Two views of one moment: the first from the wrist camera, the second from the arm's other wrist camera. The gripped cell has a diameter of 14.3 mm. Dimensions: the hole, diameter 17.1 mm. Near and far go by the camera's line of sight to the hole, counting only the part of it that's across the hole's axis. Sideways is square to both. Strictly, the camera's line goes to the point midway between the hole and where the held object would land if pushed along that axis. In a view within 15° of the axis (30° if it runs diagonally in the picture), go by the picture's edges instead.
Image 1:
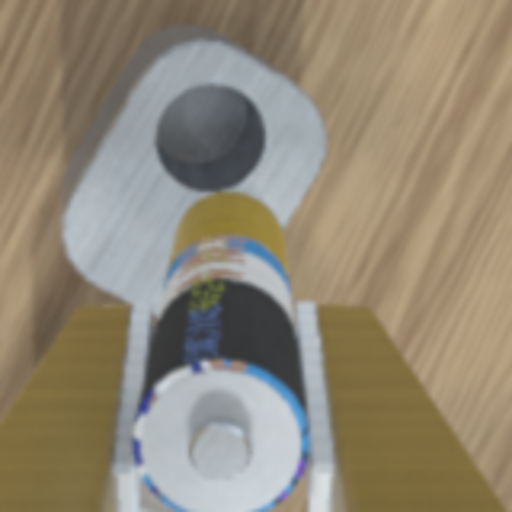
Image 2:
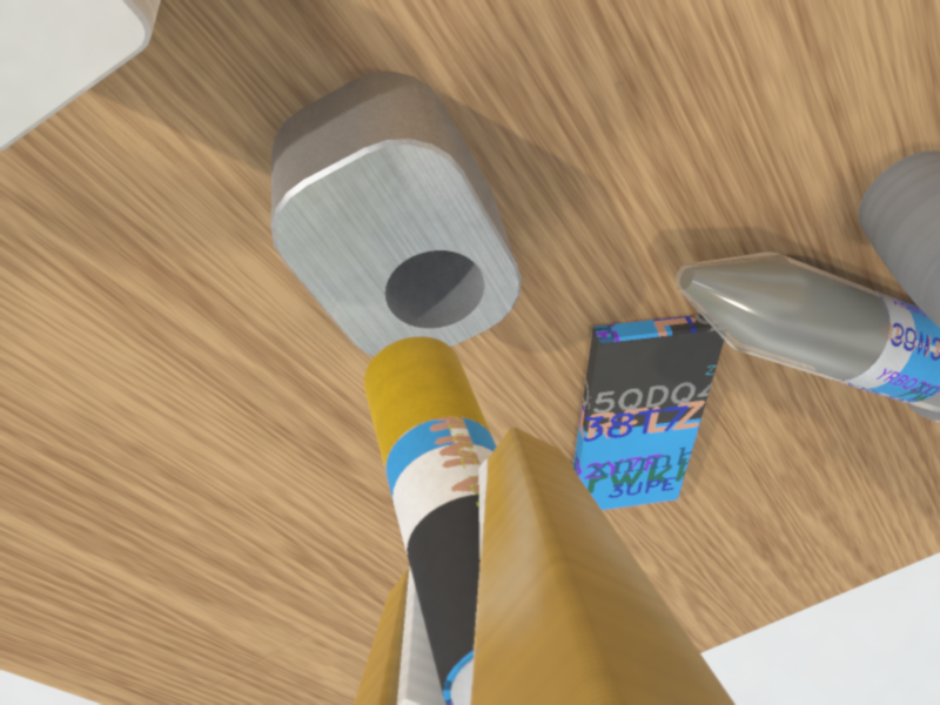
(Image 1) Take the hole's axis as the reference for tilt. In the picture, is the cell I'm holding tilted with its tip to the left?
No
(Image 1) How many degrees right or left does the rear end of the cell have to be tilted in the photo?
8° right.
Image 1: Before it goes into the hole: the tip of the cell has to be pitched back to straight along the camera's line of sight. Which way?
Toward the lens
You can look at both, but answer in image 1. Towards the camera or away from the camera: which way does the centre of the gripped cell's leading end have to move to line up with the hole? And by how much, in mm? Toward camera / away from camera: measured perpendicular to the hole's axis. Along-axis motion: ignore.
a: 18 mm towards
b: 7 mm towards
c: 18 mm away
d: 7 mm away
b
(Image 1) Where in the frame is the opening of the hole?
[211, 138]
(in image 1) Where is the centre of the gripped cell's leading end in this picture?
[229, 243]
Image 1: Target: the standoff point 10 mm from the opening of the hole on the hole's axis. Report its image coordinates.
[220, 154]
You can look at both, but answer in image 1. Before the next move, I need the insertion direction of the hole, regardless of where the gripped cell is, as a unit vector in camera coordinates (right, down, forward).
[-0.14, -0.21, 0.97]
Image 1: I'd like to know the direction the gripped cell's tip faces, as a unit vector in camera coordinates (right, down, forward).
[0.02, -0.21, 0.98]
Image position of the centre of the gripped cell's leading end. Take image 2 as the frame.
[412, 376]
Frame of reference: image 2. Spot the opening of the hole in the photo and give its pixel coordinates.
[435, 290]
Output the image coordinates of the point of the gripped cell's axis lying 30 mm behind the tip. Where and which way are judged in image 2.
[464, 528]
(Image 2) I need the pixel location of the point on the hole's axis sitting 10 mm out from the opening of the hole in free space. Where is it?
[443, 329]
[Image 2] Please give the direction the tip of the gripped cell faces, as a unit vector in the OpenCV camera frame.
[-0.25, -0.57, 0.78]
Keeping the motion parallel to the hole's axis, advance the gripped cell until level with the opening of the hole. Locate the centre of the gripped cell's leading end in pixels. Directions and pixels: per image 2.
[395, 270]
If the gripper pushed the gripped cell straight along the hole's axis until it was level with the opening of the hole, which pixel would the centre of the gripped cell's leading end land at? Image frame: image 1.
[205, 191]
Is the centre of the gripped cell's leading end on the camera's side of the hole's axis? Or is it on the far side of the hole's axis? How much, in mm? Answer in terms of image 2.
camera's side, 6 mm
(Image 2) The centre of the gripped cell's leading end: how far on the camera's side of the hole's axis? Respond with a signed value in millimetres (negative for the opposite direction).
6
